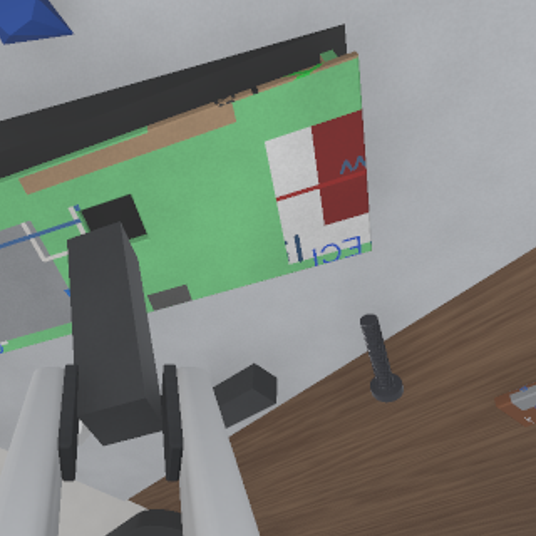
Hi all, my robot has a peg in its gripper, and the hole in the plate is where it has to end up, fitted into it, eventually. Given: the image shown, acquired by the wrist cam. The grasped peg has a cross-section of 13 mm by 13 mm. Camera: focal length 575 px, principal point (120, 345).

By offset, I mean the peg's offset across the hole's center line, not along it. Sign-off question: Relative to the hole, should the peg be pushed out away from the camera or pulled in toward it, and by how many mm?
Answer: Out away from the camera, 7.8 mm
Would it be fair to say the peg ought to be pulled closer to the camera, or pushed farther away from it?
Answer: pushed
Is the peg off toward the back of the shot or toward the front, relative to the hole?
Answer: Toward the front
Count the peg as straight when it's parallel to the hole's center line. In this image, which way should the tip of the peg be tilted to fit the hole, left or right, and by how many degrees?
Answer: Right, 5 degrees
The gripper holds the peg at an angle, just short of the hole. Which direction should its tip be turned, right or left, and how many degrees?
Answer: Right, 5 degrees
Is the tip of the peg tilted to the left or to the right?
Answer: The tip is tilted to the left.
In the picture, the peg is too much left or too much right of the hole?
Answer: Too much left
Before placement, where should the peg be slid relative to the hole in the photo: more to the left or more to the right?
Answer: It should be slid more to the right.
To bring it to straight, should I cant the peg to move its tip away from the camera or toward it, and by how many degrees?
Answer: Tip away from the camera, 7°
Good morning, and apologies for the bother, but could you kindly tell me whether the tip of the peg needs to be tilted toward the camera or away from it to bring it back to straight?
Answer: Away
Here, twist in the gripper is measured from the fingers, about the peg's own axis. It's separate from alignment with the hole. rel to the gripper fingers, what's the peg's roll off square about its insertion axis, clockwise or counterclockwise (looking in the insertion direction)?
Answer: counterclockwise
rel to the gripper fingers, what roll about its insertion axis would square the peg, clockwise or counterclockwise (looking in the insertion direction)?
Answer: clockwise
